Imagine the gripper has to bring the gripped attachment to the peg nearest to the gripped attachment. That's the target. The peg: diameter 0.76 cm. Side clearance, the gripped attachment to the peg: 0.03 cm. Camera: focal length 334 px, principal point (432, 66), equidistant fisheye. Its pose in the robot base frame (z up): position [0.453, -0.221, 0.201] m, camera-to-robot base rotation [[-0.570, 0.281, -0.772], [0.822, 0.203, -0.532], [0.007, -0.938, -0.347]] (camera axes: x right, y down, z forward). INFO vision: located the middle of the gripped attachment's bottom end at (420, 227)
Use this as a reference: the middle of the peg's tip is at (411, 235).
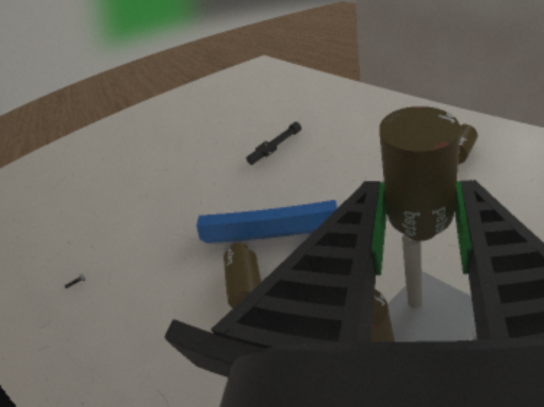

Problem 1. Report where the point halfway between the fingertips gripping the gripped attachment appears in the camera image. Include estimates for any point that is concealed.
(420, 194)

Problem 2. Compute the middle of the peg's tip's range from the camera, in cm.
13.7 cm

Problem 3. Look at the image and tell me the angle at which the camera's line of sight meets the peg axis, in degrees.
41

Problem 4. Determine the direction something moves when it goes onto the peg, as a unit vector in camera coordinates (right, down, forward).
[-0.01, 0.94, 0.35]

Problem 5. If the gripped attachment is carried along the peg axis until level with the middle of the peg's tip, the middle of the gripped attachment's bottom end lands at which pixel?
(421, 255)

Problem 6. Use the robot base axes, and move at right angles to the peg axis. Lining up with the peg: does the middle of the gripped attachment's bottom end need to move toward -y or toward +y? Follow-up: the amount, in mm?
9.2 mm -y

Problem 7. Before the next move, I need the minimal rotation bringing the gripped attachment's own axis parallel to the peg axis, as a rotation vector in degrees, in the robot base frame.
[2, -2, 0]

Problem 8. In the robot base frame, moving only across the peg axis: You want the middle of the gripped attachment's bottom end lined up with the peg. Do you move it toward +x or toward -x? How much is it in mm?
5.9 mm -x

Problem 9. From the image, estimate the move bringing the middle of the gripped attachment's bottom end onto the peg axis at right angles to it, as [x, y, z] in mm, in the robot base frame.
[-5.9, -9.2, 0.0]

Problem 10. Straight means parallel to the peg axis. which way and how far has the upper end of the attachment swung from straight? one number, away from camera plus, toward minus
-3°

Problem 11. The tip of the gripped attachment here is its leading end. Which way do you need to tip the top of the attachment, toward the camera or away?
away

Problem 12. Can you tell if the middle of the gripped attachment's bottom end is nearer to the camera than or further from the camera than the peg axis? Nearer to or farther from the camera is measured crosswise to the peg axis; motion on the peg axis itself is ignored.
Nearer

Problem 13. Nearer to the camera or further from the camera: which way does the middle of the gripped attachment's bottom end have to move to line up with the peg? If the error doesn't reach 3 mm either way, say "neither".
Further

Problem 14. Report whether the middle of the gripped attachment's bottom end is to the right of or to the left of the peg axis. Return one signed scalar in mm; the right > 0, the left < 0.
3.6

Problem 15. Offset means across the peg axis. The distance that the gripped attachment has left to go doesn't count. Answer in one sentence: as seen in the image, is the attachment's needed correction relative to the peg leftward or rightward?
Its needed correction is leftward.

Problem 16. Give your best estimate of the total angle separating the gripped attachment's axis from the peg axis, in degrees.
3
